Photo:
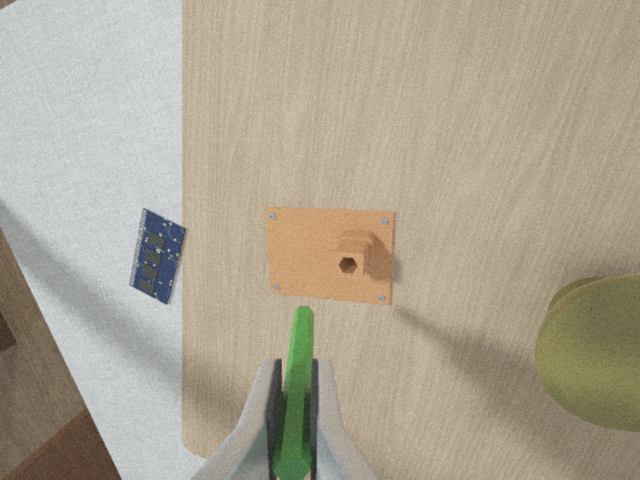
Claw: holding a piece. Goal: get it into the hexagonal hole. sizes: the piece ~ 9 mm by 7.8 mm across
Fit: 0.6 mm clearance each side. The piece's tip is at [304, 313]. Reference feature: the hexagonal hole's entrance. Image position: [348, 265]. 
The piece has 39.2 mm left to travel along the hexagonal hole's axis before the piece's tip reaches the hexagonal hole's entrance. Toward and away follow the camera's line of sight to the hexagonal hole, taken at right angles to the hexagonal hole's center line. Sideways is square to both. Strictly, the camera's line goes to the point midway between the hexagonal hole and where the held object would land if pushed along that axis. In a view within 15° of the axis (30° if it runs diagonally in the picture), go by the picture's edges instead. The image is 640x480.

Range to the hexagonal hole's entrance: 17.7 cm
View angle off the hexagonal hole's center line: 24 deg
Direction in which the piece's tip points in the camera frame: [-0.01, -0.29, 0.96]
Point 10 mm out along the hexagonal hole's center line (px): [344, 273]
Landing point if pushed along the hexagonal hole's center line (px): [325, 277]

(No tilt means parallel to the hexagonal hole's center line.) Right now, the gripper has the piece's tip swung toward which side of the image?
Left

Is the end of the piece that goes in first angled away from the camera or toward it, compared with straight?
away

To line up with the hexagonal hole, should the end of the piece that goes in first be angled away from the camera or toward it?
toward

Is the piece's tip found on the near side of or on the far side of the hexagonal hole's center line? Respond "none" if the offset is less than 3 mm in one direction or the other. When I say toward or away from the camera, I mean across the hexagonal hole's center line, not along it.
Far side
